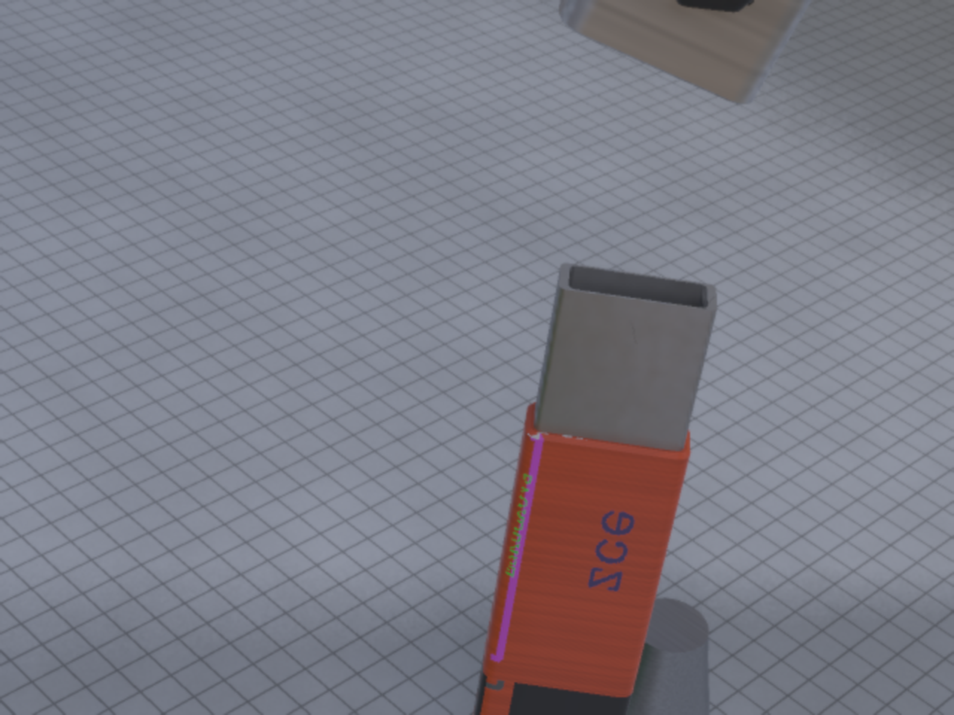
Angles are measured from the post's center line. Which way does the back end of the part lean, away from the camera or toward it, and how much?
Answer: Away from the camera, 3.5 degrees.

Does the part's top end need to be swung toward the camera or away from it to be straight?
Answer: The top end needs to be swung toward the camera.

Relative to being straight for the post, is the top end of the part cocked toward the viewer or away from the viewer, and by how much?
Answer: Away from the viewer, 3.5°

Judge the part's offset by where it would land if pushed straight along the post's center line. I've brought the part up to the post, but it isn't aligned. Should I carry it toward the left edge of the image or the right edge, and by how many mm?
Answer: The right edge, 4 mm

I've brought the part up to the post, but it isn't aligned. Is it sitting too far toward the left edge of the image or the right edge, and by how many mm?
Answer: The left edge, 4 mm

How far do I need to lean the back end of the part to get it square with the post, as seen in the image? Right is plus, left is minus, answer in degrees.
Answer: -16.3°

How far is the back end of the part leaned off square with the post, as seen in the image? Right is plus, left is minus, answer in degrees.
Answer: 16.3°

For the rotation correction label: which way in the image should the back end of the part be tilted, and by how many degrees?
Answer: Left, 16.3°
